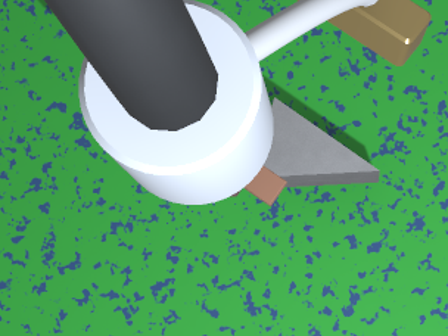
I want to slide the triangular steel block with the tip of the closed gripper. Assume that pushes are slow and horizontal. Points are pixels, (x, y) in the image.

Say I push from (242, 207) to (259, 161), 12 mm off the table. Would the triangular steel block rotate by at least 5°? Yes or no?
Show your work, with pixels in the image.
In the image, it goes mostly up.
The center of mass is at (302, 154).
The push's line passes left of the center of mass.
Pushing up, left of the center of mass, turns it clockwise.
Answer: Yes
